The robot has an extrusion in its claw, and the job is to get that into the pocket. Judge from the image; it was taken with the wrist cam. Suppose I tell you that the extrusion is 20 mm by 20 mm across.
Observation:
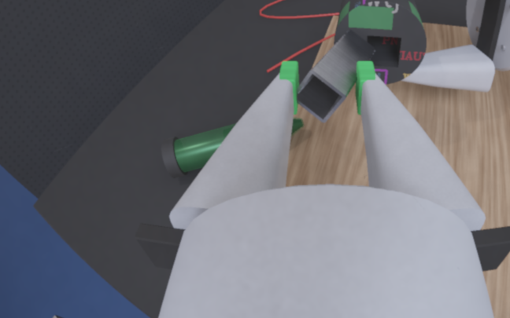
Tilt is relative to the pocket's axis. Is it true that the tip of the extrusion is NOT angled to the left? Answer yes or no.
yes
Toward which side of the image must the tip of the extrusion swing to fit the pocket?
Left
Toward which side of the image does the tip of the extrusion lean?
Right
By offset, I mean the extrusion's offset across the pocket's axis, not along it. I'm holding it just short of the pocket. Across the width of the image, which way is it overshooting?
To the left.
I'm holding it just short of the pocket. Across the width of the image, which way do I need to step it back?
To the right.
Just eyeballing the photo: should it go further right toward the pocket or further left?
It should go further right.
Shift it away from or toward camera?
Away
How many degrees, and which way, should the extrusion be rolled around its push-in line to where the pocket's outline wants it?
31° counterclockwise.
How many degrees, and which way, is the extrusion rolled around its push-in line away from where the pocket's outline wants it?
31° clockwise.
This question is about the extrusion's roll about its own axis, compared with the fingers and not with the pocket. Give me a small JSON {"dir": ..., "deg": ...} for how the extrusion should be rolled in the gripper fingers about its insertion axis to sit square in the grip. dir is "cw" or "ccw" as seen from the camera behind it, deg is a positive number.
{"dir": "ccw", "deg": 33}
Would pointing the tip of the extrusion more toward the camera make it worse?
No
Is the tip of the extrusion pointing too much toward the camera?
No
